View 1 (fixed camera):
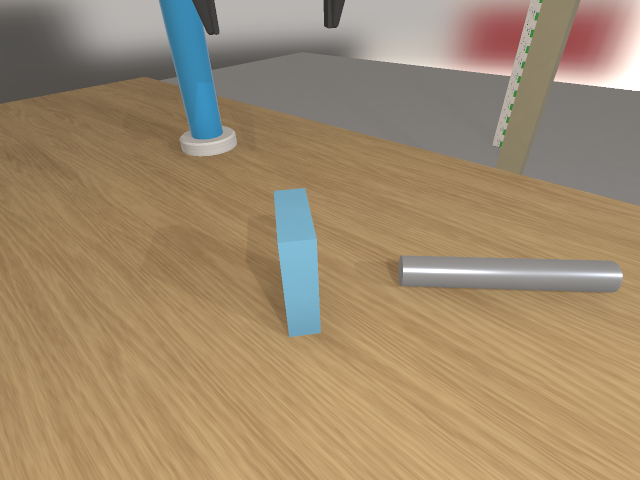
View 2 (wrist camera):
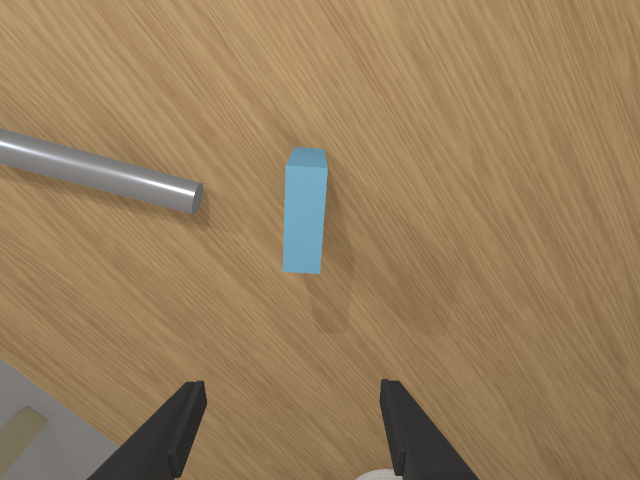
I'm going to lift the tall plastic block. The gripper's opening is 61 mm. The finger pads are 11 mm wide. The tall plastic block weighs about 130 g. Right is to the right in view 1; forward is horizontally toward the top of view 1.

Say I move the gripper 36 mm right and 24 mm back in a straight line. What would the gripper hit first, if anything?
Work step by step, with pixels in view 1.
Path of the gripper's tip: [273, 30] to [338, 33]
Height above the table: 195 mm to 195 mm
Nothing is in the way.
Answer: Nothing
